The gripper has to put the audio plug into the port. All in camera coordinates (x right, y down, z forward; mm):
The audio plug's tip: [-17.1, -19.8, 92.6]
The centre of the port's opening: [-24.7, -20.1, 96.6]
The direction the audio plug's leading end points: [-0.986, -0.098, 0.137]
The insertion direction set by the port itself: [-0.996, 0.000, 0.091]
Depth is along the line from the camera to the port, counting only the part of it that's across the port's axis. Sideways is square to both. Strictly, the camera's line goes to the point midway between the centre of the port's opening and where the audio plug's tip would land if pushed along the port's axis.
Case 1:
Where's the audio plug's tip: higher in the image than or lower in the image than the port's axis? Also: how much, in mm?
0 mm

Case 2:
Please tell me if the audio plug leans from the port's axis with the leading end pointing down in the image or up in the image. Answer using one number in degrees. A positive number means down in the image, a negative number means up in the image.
-5

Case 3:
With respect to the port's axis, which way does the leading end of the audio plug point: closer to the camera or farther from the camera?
Farther

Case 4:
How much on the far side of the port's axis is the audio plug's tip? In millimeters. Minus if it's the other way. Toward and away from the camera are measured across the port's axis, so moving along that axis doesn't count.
-3
